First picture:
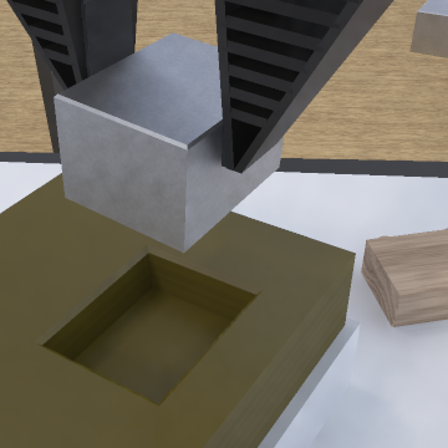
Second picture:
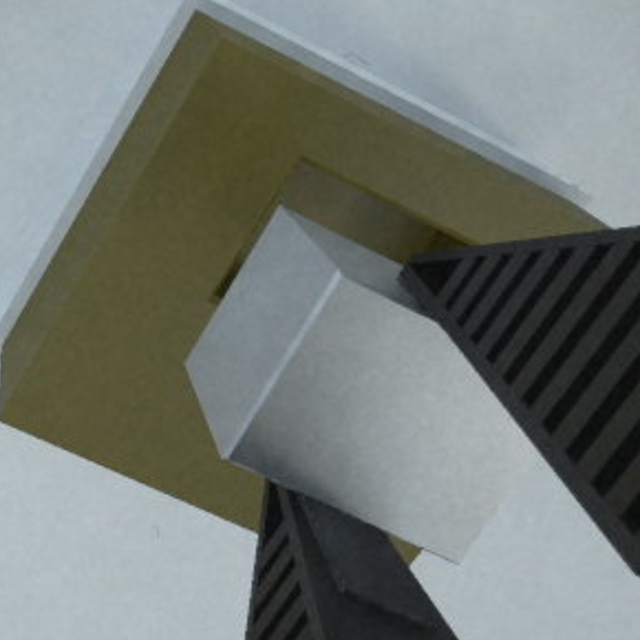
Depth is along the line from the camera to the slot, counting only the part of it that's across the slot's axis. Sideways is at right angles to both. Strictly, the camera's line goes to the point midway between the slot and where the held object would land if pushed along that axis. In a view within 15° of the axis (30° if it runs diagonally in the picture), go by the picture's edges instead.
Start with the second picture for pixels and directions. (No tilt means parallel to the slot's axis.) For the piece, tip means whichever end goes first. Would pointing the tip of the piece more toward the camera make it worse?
No

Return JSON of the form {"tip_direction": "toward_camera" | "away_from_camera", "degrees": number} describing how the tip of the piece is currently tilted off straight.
{"tip_direction": "away_from_camera", "degrees": 3}

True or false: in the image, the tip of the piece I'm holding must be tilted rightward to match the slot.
True

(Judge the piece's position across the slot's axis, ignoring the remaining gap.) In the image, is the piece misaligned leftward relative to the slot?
Yes

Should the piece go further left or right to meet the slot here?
right

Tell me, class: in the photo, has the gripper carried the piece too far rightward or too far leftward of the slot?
It has carried it too far leftward.

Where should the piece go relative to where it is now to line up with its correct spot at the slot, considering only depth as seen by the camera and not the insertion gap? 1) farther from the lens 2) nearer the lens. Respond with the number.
1

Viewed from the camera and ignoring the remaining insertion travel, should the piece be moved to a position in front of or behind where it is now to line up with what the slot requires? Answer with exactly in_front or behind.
behind
